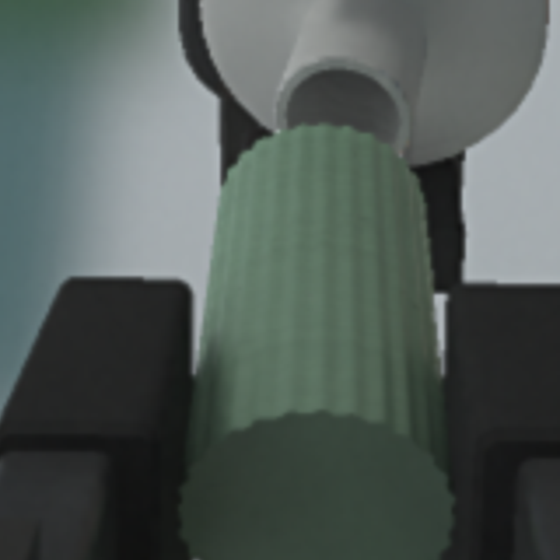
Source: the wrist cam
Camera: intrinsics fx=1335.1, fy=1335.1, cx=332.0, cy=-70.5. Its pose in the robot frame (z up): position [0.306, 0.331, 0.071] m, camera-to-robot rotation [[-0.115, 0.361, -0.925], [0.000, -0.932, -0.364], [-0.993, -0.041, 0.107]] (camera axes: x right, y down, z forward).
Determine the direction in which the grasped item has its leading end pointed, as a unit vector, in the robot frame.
[-0.99, 0.05, 0.11]

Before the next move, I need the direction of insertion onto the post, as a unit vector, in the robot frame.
[-1.00, 0.04, -0.04]

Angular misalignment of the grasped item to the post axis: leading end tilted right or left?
left

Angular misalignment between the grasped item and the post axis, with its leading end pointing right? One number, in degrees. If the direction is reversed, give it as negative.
-9

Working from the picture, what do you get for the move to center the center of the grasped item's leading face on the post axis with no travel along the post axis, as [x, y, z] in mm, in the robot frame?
[0.1, 1.6, 0.0]

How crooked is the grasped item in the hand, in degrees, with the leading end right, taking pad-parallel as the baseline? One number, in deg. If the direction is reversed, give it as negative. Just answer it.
0

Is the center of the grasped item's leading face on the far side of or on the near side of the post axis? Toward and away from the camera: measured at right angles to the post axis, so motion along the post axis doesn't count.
far side
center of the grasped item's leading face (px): (321, 211)
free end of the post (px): (342, 119)
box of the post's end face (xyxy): [274, 57, 412, 179]
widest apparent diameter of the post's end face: 141 px
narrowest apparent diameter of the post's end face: 119 px
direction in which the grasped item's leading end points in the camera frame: [0.00, -0.41, 0.91]
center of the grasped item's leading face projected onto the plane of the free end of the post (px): (342, 134)
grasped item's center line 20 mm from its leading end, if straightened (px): (273, 384)
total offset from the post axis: 1.6 mm
